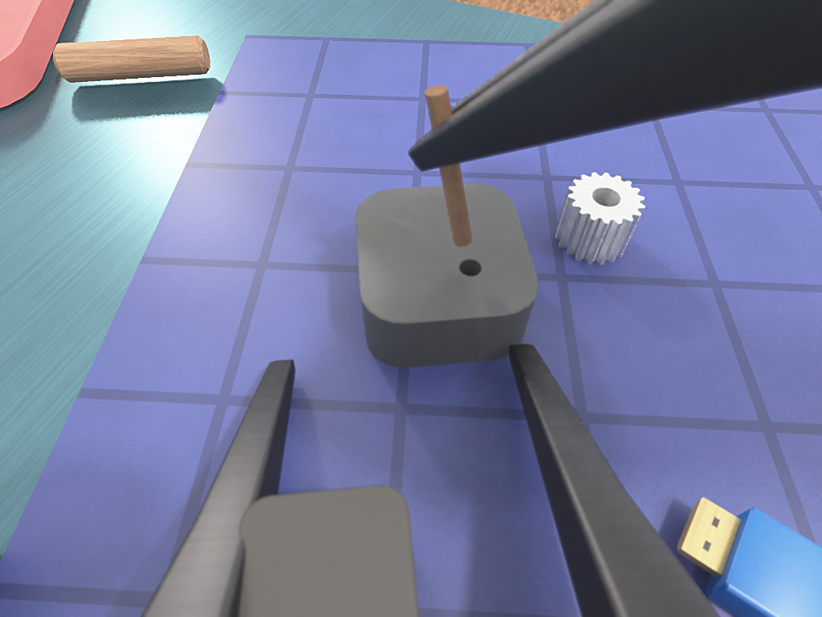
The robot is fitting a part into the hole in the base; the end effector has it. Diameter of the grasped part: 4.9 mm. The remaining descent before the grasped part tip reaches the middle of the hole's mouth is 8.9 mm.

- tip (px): (462, 240)
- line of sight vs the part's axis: 50.8°
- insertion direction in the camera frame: [0.00, 0.59, 0.80]
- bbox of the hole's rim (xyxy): [459, 258, 481, 275]
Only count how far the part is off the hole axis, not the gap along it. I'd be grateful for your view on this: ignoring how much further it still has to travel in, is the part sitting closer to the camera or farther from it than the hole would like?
farther
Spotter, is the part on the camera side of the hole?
No
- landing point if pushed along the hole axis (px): (460, 263)
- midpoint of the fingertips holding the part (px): (429, 142)
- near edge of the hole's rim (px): (469, 275)
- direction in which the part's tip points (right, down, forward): [0.20, 0.68, 0.71]
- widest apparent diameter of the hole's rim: 22 px
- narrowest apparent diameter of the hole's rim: 17 px
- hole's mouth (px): (470, 267)
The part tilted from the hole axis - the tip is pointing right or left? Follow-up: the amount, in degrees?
right, 12.9°
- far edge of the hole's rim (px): (471, 258)
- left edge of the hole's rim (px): (459, 265)
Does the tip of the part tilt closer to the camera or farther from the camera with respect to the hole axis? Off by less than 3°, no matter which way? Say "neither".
closer
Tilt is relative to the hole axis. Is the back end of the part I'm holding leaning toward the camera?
No.
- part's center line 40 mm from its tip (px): (436, 92)
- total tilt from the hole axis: 14.0°
